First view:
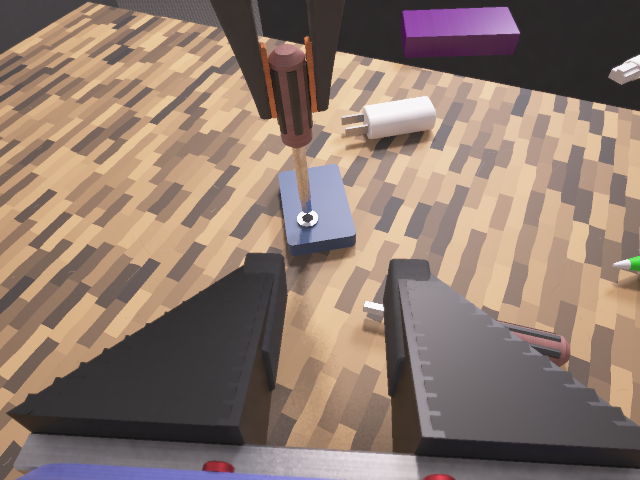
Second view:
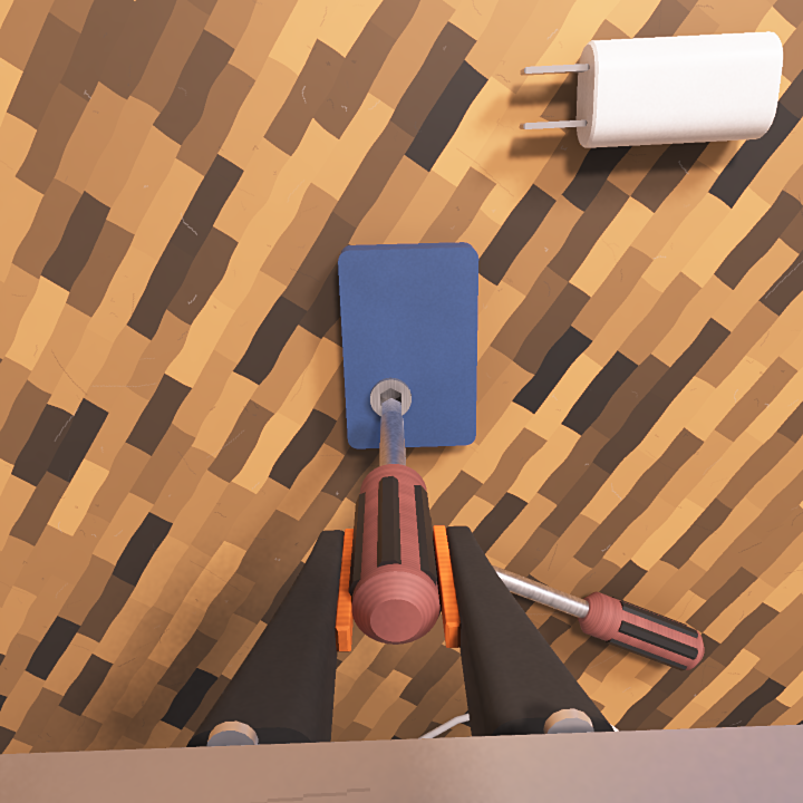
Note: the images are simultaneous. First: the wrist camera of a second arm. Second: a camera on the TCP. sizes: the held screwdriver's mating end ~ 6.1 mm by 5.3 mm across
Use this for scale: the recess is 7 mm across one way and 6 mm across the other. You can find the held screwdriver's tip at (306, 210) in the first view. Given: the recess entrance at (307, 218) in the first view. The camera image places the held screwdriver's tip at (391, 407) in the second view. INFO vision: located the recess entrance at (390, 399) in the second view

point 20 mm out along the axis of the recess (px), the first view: (304, 193)
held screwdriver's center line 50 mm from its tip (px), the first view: (297, 137)
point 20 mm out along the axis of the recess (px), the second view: (391, 426)
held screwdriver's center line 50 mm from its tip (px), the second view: (393, 494)
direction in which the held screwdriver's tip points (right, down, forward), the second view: [-0.02, -0.36, 0.93]
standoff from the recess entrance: 6.6 mm
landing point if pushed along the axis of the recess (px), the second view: (391, 399)
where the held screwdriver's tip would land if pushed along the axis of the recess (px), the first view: (307, 217)
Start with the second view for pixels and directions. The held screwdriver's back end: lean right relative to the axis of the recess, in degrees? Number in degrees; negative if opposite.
0
